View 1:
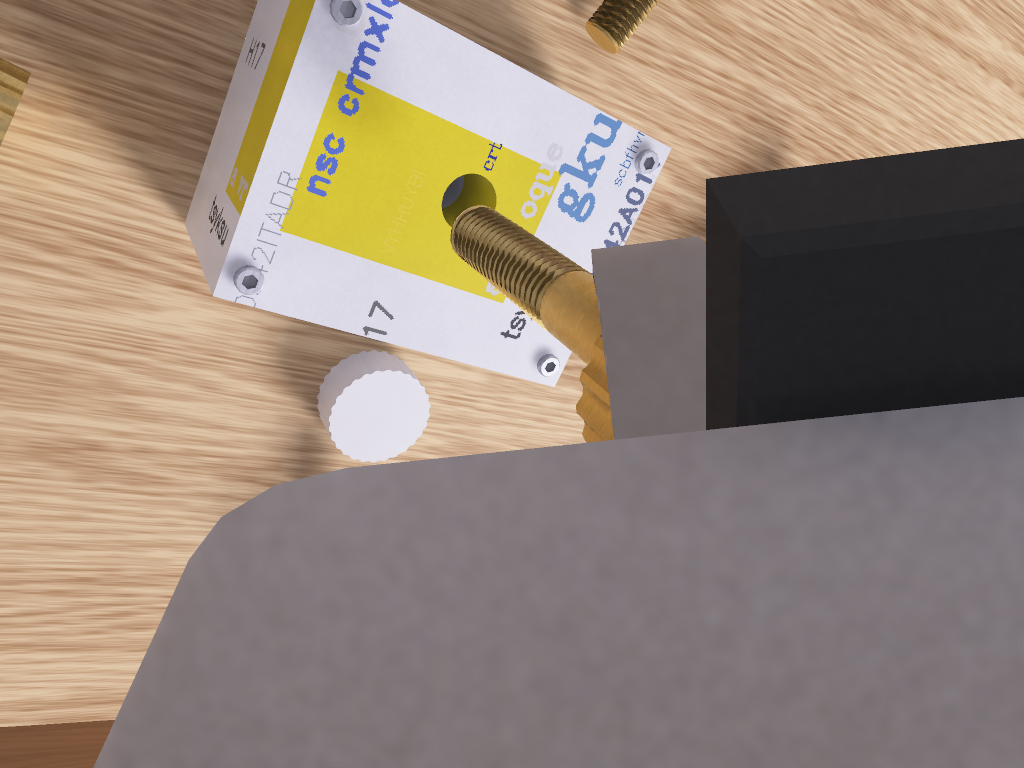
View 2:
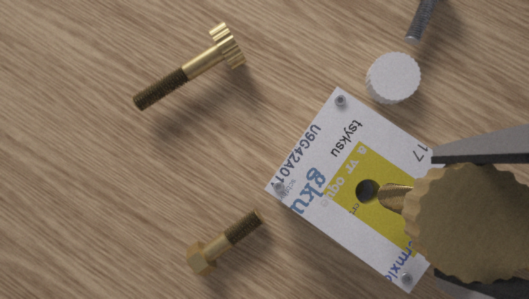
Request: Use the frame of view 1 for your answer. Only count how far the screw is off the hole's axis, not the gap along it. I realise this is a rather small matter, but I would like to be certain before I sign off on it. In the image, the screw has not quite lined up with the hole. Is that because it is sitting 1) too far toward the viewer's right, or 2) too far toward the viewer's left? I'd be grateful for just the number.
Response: 2

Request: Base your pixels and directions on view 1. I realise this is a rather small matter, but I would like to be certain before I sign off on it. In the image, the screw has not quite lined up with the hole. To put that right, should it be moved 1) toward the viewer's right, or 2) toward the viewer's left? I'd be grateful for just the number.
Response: 1

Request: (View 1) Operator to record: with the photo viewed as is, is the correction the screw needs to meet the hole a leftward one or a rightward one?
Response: Rightward
